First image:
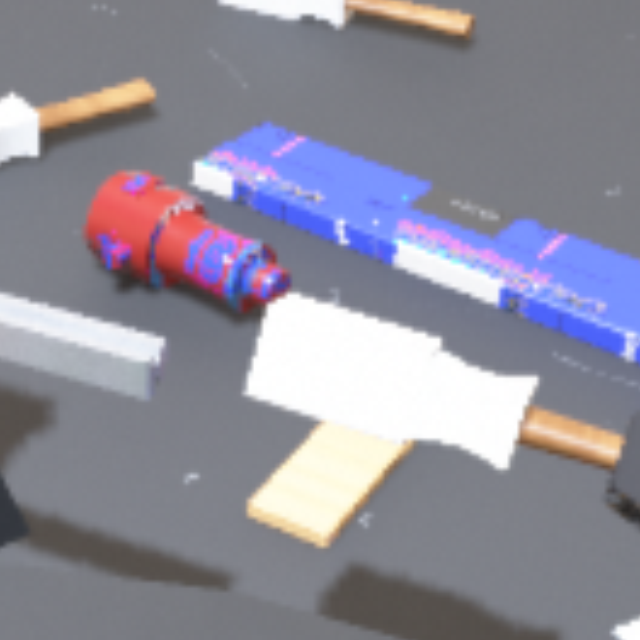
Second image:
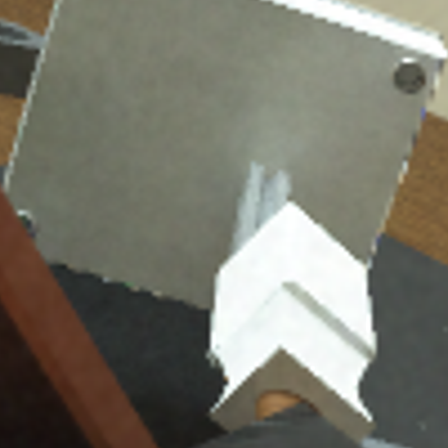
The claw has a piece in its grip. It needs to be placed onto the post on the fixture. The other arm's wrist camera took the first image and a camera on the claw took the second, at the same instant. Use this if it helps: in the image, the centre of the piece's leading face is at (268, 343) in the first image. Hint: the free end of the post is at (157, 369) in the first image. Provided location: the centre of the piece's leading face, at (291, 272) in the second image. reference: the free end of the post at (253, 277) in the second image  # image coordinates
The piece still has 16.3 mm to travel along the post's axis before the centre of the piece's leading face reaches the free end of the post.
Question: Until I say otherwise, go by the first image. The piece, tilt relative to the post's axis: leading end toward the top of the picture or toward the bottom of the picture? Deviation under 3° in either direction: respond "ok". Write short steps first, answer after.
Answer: Leading end at (268, 343)
50 mm back along its center line: (599, 448)
If it were straight, that would be at (602, 434)
The difference has a component of 14.2 px toward the bottom of the picture
At about 7.16 px/mm, that's 14.2 / 7.16 = 2.0 mm
Its back end leans asin(2.0 / 50) = 2° that way, so its leading end points toward the top of the picture
Answer: ok
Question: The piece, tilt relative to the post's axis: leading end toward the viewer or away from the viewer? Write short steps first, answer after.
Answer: If it were straight, the piece would be seen about 75° from end-on
It's seen about 79° from end-on
Its back end leans 79 - 75 = 4° away from the viewer, so its leading end points toward the viewer
Answer: toward
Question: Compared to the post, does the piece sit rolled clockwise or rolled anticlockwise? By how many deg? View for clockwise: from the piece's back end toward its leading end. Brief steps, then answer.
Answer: Across its leading end, its midline runs from (255, 388) to (280, 298)
Matched to the post, that would run from (261, 381) to (274, 304)
So it's rolled about 25° clockwise
Answer: 25° clockwise
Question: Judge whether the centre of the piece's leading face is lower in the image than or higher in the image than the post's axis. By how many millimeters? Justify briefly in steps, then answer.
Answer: Leading end at (268, 343), post at (157, 369)
Gap along the axis ≈ 16.3 mm
Pushed straight on, it lands at (167, 316)
Its miss has a component of 54.3 px toward the top of the picture
Scale that way ≈ 6.61 px/mm
Offset = 54.3 / 6.61 = 8.2 mm
Answer: 8.2 mm higher
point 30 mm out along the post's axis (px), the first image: (342, 422)
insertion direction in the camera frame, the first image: [-0.91, -0.26, 0.33]
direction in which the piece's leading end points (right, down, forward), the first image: [-0.92, -0.30, 0.25]
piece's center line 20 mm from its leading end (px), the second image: (292, 340)
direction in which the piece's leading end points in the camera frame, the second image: [-0.11, -0.46, 0.88]
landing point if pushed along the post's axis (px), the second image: (293, 235)
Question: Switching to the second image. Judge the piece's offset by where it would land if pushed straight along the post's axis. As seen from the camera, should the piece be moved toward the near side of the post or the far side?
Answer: far
